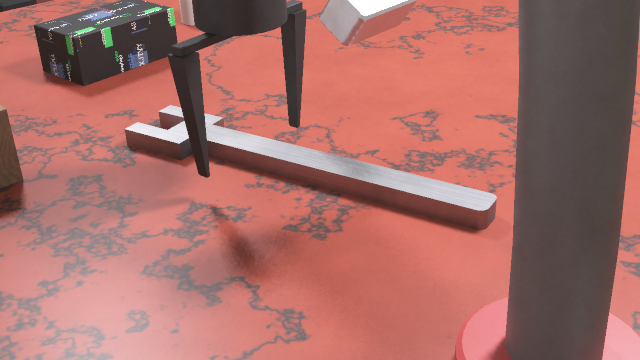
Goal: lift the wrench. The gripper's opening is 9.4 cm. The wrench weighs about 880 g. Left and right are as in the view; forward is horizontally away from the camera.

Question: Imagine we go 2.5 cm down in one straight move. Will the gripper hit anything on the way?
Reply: Yes
